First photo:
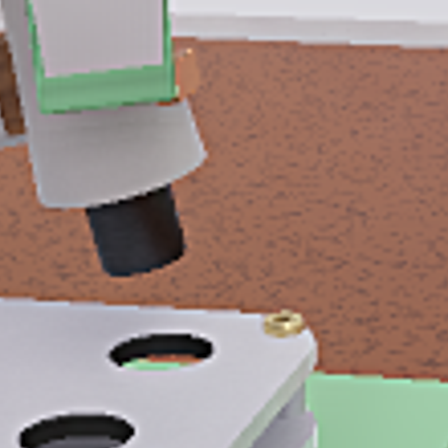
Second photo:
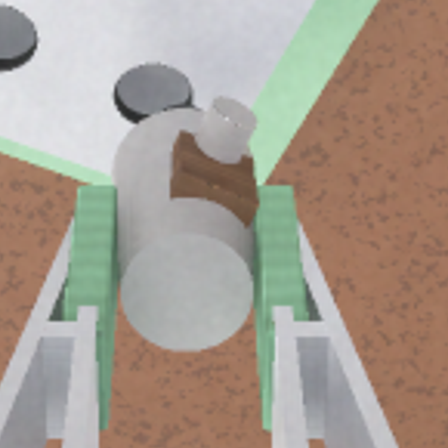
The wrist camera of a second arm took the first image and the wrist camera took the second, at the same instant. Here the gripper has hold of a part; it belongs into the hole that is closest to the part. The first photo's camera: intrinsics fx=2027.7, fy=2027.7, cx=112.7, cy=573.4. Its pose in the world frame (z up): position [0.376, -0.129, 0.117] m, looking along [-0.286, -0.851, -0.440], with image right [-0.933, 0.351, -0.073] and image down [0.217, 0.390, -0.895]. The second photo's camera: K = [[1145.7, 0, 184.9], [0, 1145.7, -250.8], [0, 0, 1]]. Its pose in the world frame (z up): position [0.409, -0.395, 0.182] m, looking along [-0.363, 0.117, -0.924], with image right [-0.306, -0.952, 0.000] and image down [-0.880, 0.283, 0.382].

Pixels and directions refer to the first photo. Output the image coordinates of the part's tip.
[145, 260]
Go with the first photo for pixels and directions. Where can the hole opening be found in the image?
[161, 351]
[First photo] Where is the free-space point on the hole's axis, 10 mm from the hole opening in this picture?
[156, 274]
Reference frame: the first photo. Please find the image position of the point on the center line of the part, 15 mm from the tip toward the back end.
[113, 144]
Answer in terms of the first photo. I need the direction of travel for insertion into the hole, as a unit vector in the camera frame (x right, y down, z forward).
[0.07, 0.90, 0.44]
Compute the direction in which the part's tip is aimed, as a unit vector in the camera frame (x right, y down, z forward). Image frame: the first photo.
[0.26, 0.87, 0.42]
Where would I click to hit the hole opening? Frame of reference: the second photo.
[153, 96]
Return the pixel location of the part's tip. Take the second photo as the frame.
[182, 134]
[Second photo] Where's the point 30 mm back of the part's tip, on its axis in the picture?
[186, 256]
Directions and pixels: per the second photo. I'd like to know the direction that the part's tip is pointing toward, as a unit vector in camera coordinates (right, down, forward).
[-0.02, -0.20, 0.98]
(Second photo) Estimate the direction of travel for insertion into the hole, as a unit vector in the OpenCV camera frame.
[0.00, -0.38, 0.92]
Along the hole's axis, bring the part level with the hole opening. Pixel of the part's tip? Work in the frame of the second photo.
[182, 91]
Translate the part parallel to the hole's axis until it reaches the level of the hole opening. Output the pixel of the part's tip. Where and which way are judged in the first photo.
[150, 339]
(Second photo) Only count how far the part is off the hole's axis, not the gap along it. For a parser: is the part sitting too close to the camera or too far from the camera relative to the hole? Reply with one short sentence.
It is too close to the camera.
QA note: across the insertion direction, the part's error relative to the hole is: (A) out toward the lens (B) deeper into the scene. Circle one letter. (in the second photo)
A
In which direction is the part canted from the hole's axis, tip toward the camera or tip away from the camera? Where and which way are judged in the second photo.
away
